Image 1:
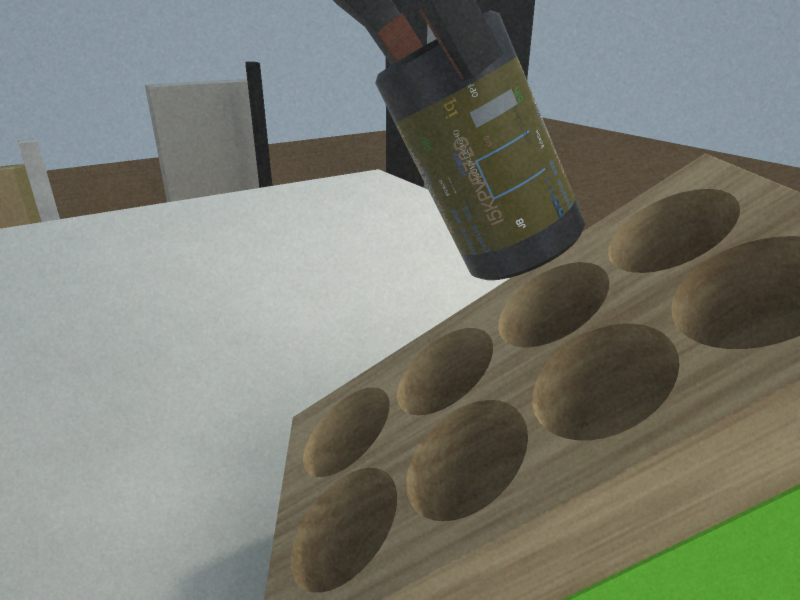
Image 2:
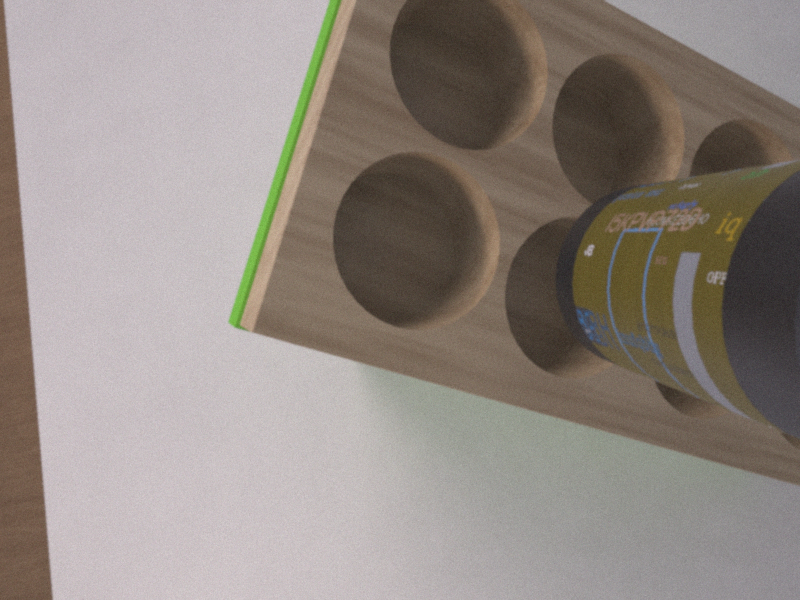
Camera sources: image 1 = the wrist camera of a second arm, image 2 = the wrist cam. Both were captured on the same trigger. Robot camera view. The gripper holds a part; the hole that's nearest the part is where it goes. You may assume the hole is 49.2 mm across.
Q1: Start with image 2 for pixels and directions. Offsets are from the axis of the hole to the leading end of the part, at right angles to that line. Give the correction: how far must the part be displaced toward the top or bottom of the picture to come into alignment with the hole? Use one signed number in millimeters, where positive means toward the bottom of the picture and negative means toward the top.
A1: +5.6 mm

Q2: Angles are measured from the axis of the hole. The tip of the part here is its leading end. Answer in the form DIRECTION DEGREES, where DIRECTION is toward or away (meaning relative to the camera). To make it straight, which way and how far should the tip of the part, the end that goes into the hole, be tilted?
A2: toward 10

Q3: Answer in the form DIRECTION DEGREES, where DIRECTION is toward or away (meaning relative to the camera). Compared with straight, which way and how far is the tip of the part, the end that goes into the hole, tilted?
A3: away 10

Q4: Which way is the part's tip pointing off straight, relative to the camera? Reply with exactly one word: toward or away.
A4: away

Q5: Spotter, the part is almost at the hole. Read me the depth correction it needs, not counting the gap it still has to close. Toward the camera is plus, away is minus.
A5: -1.8 mm

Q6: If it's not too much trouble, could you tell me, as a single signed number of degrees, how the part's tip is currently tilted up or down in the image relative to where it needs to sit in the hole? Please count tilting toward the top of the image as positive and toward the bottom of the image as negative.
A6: +5°

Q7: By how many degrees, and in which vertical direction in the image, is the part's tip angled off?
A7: 5° up

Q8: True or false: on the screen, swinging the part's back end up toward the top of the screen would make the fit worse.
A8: False
